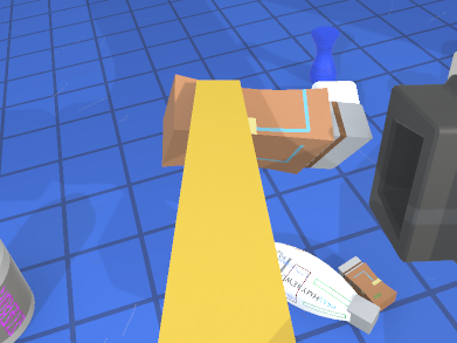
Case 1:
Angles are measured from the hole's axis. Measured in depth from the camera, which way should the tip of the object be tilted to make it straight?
Toward the camera
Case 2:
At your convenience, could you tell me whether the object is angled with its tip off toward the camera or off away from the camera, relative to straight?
Away
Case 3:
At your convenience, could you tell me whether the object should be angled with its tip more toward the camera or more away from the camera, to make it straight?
Toward
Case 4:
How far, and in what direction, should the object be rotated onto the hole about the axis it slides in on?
38 degrees counterclockwise
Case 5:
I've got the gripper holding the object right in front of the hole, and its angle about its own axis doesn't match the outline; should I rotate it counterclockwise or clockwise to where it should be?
Rotate it 38° counterclockwise.
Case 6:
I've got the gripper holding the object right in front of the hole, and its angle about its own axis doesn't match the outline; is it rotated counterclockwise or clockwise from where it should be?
It's rotated 38° clockwise from where it should be.
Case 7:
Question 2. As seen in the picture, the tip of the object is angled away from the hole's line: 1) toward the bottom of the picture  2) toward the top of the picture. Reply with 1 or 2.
1
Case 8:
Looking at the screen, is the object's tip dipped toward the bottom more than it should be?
Yes
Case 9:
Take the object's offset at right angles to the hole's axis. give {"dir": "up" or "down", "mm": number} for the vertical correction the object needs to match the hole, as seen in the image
{"dir": "down", "mm": 6}
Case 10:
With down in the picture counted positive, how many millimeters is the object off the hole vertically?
-6 mm
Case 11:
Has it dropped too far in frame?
No
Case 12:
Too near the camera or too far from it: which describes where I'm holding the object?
Too far from it.
